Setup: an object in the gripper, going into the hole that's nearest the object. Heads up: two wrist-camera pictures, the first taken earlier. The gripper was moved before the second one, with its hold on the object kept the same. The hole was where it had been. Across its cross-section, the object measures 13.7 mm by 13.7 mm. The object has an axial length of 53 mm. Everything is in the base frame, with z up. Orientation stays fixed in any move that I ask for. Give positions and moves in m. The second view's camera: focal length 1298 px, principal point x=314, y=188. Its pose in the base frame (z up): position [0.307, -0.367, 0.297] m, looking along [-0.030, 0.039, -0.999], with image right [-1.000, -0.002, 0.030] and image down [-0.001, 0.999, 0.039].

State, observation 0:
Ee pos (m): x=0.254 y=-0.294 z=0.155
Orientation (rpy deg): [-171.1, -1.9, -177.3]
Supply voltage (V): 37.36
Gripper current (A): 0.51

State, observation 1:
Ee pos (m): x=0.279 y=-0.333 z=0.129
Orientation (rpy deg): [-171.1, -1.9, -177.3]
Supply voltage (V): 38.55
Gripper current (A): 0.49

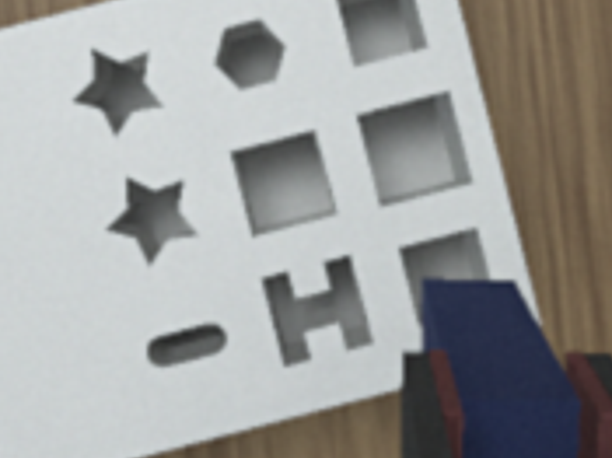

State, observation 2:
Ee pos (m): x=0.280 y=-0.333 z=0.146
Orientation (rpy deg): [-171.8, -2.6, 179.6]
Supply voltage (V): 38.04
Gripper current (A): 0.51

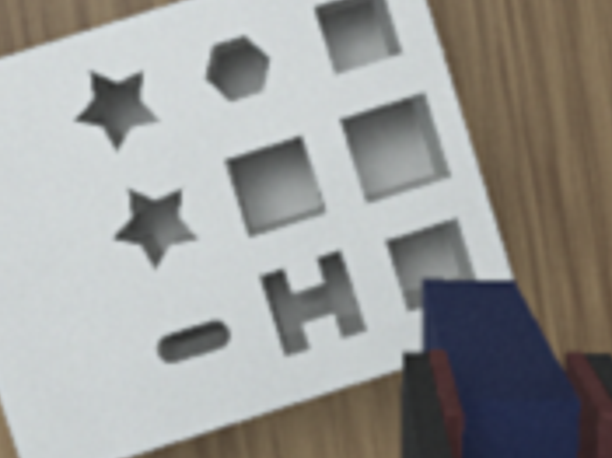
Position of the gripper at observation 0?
x=0.254 y=-0.294 z=0.155

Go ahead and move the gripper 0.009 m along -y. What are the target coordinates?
x=0.280 y=-0.342 z=0.146
